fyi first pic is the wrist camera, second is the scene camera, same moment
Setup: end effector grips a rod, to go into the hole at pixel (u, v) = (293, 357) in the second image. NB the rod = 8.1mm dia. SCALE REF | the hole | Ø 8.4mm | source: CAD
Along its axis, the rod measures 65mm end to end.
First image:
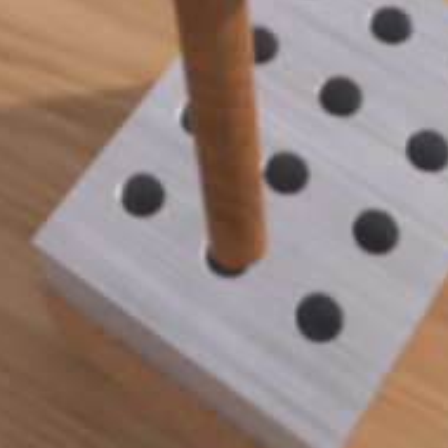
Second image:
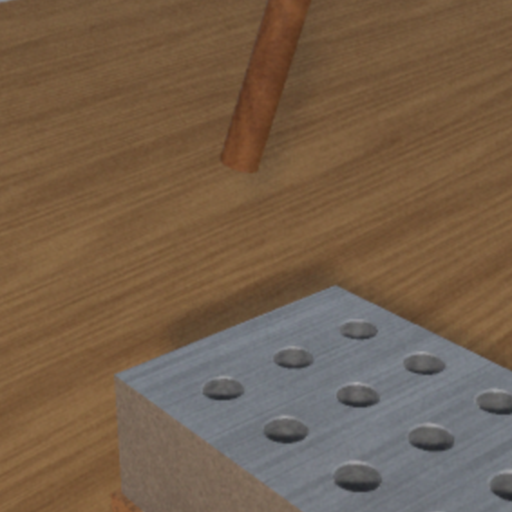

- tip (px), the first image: (238, 243)
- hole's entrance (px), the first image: (227, 254)
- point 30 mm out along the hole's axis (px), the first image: (235, 197)
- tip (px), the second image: (238, 164)
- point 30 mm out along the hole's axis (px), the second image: (292, 226)
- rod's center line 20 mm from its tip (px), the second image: (267, 72)
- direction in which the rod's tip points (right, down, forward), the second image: [-0.26, 0.92, 0.30]
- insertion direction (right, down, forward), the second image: [0.05, 0.95, 0.31]
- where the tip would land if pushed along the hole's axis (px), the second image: (243, 349)
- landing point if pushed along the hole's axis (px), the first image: (226, 316)
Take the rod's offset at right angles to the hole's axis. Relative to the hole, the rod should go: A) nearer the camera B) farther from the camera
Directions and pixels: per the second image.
A
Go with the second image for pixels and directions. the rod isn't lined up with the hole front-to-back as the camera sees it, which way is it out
back, away from the camera
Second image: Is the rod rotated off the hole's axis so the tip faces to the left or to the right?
left
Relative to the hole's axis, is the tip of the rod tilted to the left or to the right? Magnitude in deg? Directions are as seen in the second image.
17° left
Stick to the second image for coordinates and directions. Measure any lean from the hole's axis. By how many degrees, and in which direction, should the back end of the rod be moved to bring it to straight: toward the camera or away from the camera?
2°, toward the camera
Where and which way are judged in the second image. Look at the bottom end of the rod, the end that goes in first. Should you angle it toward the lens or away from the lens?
away
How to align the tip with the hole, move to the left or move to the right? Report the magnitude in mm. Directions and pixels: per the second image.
10.6 mm right
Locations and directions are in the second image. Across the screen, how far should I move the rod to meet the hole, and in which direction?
10.6 mm to the right
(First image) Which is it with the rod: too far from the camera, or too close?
Too close to the camera, 10.9 mm.
